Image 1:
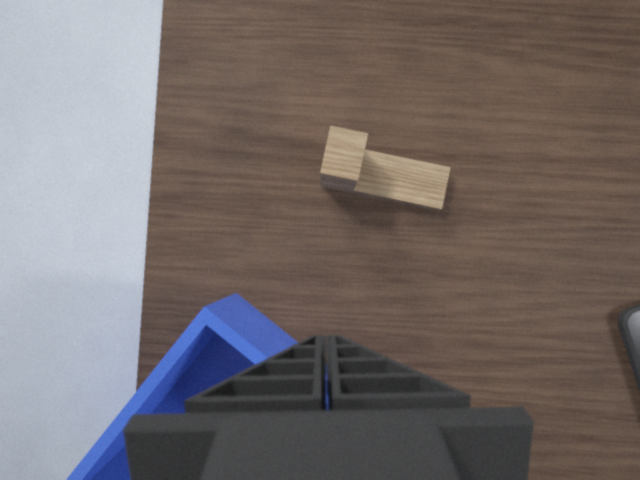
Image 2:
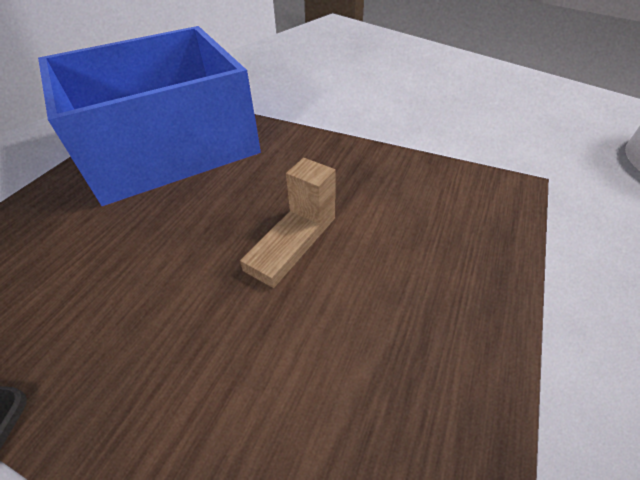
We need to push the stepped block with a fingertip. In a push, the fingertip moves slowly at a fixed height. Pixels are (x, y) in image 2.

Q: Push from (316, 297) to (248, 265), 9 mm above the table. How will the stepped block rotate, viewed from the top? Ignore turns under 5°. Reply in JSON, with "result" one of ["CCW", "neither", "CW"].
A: {"result": "CW"}
